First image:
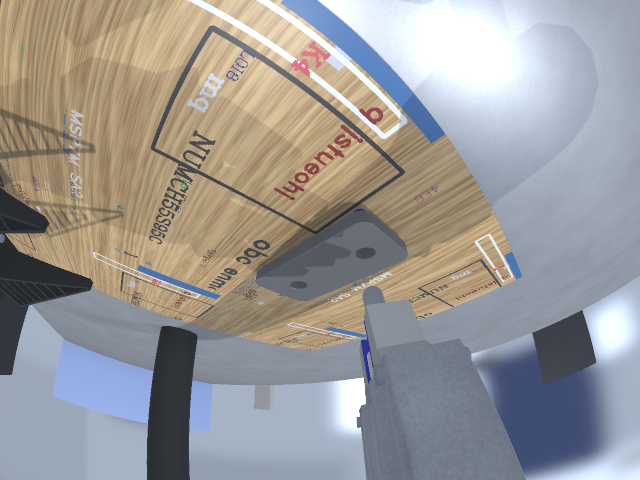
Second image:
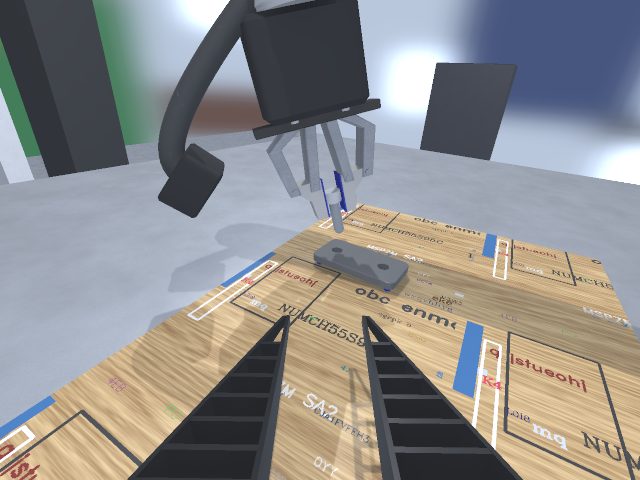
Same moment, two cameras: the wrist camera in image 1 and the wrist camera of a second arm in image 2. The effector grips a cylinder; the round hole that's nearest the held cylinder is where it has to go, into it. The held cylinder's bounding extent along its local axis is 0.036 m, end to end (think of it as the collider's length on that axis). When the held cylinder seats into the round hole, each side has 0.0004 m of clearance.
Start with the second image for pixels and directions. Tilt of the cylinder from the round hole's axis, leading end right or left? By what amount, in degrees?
Right, 15°
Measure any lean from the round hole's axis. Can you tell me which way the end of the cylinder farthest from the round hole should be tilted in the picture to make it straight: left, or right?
Right
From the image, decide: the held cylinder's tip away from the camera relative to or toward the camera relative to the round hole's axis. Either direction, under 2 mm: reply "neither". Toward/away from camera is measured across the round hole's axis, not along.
neither
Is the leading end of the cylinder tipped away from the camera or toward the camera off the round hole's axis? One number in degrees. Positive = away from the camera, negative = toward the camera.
2
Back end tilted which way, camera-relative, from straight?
Toward the camera.
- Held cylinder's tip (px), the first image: (370, 288)
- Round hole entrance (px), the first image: (365, 253)
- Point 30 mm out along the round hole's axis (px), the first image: (373, 324)
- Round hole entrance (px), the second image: (337, 249)
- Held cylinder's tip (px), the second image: (339, 232)
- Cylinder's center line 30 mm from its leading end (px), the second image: (332, 197)
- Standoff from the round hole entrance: 15.2 mm
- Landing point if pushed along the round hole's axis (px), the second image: (338, 249)
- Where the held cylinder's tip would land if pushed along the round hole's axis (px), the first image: (366, 255)
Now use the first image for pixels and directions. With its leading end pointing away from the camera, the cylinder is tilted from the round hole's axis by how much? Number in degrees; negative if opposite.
14
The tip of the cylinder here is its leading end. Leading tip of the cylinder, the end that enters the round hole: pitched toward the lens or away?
Away
